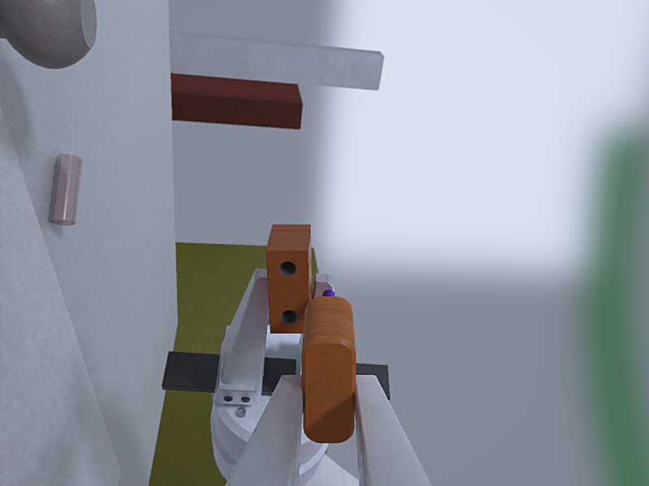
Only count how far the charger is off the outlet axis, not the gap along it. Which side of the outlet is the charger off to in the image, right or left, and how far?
Right, 14.4 mm

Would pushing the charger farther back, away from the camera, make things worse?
Yes

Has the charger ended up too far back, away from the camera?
Yes

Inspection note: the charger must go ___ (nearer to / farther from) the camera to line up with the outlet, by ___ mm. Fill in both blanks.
Nearer to, 6.0 mm
